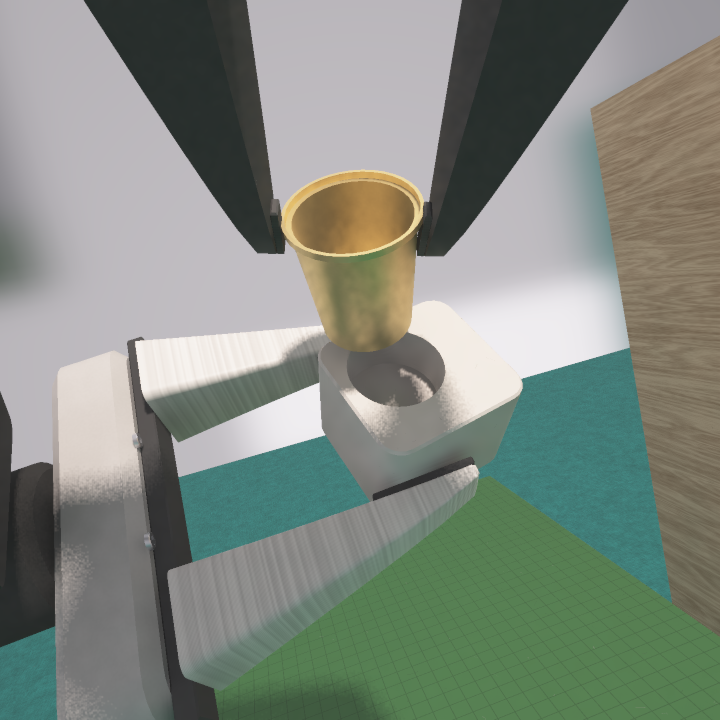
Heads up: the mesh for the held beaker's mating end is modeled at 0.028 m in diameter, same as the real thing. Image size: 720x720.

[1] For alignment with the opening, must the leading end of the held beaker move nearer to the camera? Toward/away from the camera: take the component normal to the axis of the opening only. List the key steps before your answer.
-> Leading end at (367, 318), opening at (395, 366)
Gap along the axis ≈ 5.2 mm
Pushed straight in, it lands at (366, 329)
Its miss has a component of 34.4 px further from the camera
Scale that way ≈ 2.38 px/mm
Offset = 34.4 / 2.38 = 14.5 mm
So: Yes

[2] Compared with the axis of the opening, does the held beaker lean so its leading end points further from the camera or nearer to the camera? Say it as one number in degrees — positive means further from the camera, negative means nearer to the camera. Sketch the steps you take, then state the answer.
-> Leading end at (367, 318)
30 mm back along its center line: (356, 241)
If it were straight, that would be at (370, 240)
The difference has a component of 1.2 px nearer to the camera
At about 2.28 px/mm, that's 1.2 / 2.28 = 0.5 mm
Its rear end leans asin(0.5 / 30) = 1° that way, so its leading end points further from the camera
So: 1

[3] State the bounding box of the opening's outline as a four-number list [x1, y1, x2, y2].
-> [347, 331, 445, 406]

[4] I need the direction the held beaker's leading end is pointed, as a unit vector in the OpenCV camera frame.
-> [0.11, 0.64, 0.76]
